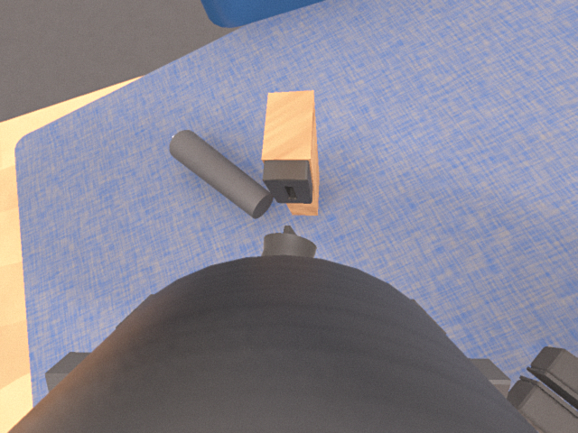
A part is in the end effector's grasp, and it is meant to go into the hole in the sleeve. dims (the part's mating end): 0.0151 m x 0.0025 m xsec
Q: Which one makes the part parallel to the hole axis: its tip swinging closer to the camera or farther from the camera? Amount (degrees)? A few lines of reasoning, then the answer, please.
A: If it were straight, the part would be seen about 80° from end-on
It's seen about 70° from end-on
Its rear end leans 80 - 70 = 10° closer to the camera, so its tip points farther from the camera
Answer: closer, 10°
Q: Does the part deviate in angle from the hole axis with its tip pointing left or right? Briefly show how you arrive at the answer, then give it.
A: Tip at (292, 232)
10 mm back along its center line: (288, 254)
If it were straight, that would be at (290, 255)
The difference has a component of 2.1 px left
At about 2.42 px/mm, that's 2.1 / 2.42 = 0.9 mm
Its rear end leans asin(0.9 / 10) = 5° that way, so its tip points right
Answer: right
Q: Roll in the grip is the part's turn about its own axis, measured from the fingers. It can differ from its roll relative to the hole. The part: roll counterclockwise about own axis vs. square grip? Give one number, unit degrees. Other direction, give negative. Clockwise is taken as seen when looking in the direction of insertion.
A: 18
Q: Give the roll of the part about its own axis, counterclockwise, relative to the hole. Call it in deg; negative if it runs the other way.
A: 9
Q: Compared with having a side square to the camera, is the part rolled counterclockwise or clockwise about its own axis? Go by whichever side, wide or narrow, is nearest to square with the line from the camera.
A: counterclockwise
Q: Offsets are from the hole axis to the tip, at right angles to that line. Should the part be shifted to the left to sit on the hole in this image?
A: Yes
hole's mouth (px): (290, 193)
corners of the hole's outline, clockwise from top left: (283, 187), (291, 187), (295, 199), (289, 199)
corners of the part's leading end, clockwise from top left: (284, 225), (290, 225), (299, 238), (293, 238)
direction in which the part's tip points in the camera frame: [0.15, -0.90, 0.41]
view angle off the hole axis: 71°
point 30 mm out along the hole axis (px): (285, 262)
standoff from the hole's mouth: 17.2 mm
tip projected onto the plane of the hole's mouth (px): (294, 193)
